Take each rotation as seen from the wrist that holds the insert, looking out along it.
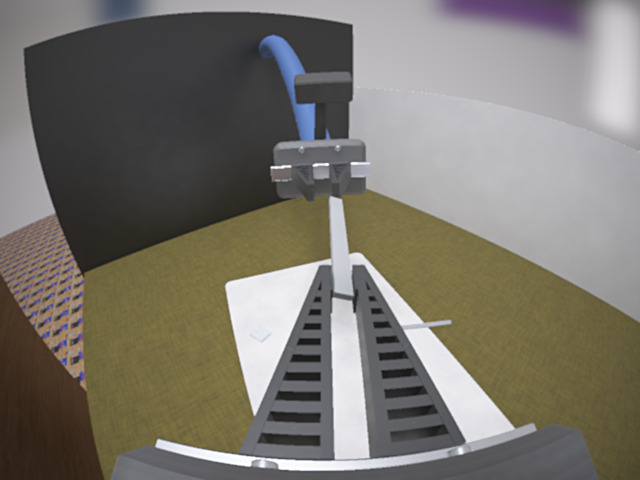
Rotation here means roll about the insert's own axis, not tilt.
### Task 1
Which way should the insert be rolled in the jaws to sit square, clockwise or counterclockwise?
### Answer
Counterclockwise

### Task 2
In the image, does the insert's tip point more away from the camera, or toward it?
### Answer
Away
